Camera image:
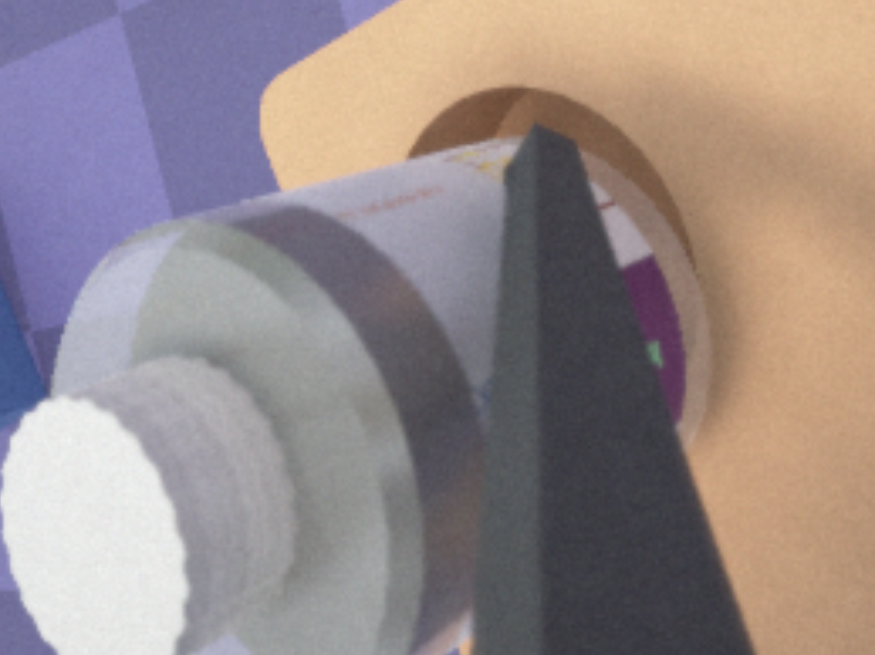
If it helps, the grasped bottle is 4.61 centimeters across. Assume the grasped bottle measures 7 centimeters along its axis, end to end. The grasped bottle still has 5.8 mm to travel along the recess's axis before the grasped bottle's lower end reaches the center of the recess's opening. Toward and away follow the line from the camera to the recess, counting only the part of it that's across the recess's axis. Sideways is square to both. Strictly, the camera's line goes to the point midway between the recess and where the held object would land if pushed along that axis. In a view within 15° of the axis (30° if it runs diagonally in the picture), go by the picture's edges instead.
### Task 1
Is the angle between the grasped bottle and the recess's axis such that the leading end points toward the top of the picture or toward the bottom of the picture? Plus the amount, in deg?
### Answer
down, 2°
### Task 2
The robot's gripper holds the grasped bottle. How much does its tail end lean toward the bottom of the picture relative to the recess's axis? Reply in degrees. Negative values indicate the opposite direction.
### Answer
-2
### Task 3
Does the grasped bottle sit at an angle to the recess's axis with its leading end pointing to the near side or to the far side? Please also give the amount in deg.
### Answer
far side, 3°
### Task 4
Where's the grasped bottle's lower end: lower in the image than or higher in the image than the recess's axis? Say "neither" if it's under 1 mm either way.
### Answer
lower
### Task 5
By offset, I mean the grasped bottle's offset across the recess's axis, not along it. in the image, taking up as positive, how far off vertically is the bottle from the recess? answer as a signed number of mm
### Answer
-6.4 mm
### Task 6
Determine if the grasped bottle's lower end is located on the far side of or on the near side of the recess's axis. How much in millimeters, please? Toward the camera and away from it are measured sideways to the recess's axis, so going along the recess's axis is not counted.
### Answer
near side, 2.9 mm
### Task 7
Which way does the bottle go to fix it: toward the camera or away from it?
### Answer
Away from the camera, 2.9 mm.
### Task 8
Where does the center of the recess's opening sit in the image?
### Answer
(531, 267)
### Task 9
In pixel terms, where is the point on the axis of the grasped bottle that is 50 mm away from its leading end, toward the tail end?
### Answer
(262, 456)
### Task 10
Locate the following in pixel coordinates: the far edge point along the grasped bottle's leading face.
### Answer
(430, 375)
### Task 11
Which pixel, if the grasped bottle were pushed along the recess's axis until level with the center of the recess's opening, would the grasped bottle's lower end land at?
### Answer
(569, 304)
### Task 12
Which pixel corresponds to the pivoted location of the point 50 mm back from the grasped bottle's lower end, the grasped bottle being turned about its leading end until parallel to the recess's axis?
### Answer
(253, 478)
